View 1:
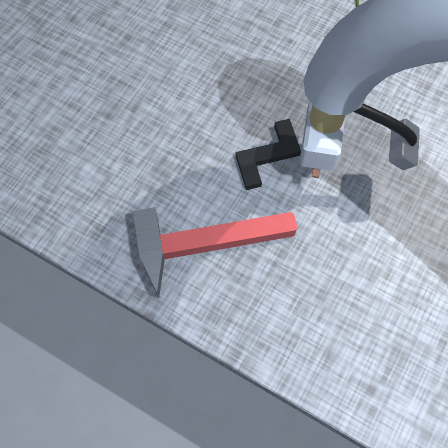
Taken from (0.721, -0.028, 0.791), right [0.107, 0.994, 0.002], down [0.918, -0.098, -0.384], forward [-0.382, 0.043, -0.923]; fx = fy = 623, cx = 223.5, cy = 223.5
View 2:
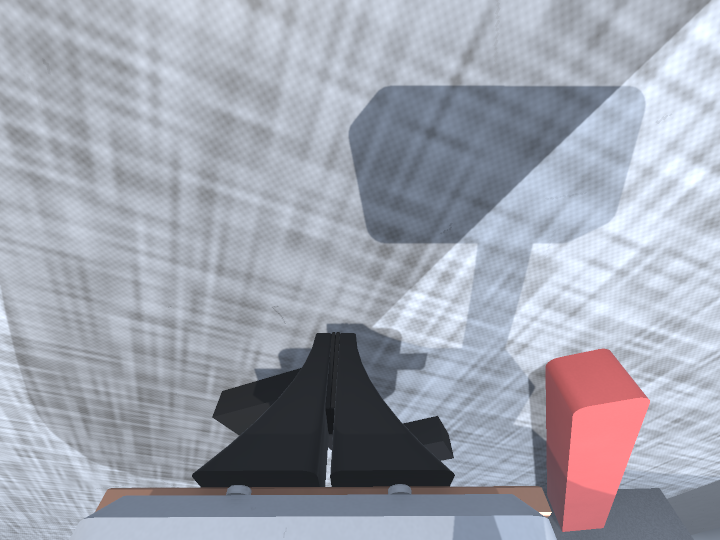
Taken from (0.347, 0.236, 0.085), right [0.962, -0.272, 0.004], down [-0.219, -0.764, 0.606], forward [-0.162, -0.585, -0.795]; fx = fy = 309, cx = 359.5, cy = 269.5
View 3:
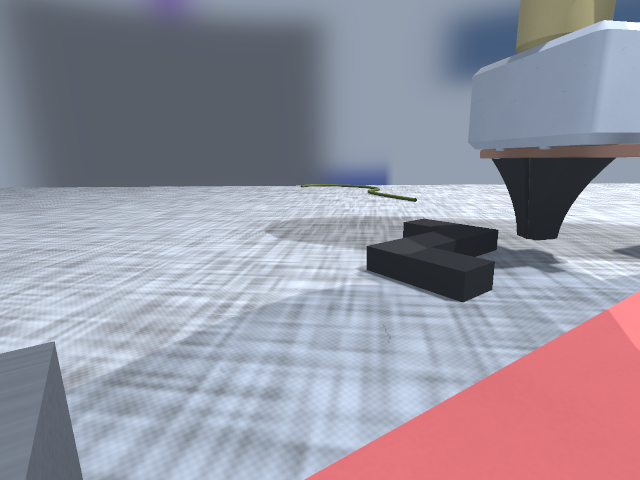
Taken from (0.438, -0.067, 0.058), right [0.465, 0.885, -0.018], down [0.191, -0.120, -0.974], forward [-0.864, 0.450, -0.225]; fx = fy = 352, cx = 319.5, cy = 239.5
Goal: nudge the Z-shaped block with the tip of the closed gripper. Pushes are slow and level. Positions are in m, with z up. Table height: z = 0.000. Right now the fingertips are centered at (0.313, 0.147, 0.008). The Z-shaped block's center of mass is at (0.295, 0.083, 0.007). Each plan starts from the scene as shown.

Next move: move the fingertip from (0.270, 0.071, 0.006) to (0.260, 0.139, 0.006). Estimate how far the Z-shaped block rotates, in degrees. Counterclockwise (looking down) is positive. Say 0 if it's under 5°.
-26

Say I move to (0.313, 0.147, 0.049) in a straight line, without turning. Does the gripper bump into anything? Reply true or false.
false

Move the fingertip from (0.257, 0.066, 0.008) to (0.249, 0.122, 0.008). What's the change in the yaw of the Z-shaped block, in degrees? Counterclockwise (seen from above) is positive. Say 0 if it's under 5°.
-24

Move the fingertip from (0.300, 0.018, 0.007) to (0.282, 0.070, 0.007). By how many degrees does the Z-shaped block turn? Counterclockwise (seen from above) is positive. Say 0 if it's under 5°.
-24

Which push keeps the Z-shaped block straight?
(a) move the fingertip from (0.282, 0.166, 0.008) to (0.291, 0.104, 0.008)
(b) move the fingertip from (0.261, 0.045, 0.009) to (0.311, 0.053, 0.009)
(a)

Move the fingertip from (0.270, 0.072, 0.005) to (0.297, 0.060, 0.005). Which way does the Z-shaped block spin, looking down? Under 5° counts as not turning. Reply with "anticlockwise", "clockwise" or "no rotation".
anticlockwise
